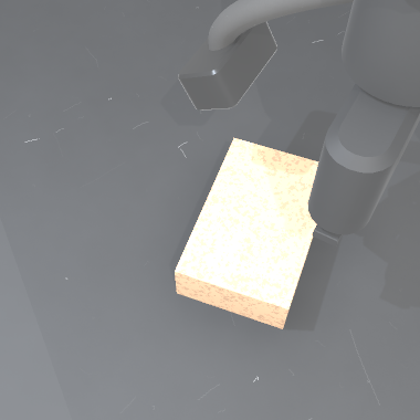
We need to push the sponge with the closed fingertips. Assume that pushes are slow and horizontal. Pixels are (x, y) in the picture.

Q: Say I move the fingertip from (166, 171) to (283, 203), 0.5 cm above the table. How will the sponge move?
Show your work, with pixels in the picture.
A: In the picture, it goes mostly right.
The center of mass is at (257, 229). Projected to the push's height, it's at (256, 236).
The push's line passes above the center of mass.
Pushing right, above the center of mass, turns it clockwise.
Answer: It slides, and turns clockwise by about 35° (seen from above).
